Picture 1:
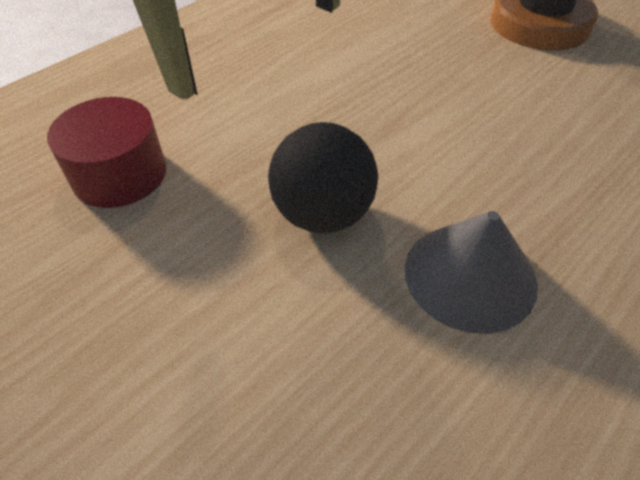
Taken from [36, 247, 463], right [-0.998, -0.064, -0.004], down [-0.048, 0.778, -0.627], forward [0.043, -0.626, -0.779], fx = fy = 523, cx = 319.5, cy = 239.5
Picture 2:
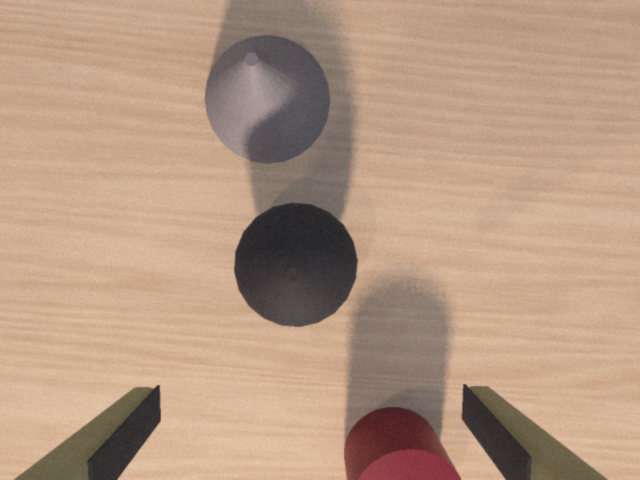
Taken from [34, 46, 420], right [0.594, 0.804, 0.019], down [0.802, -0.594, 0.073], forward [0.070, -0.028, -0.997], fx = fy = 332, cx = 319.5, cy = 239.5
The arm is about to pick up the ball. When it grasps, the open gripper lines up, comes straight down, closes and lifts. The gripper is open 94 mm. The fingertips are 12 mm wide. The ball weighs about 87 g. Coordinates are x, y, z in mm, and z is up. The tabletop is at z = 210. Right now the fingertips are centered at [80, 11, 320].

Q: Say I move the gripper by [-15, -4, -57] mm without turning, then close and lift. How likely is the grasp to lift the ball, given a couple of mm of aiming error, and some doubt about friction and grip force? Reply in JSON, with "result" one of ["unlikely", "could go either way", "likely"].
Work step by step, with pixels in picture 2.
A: Open fingertips: [188, 316] and [385, 316]
Their height above the table: 54 mm
Way in: clear.
The fingers overlap it by 7 mm from their tips.
They meet a corner or a slope.
That's too steep for friction to hold.
Answer: {"result": "unlikely"}

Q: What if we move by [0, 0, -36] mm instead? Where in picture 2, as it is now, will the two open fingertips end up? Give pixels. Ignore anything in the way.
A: [200, 353] and [423, 353]

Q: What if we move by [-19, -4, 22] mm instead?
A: [58, 400] and [445, 399]

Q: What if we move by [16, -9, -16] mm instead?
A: [189, 425] and [447, 423]

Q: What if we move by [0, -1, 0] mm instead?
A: [158, 404] and [460, 402]

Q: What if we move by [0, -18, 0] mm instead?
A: [116, 435] and [416, 433]

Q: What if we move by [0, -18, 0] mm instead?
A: [114, 436] and [415, 434]

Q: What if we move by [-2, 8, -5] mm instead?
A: [183, 376] and [471, 375]
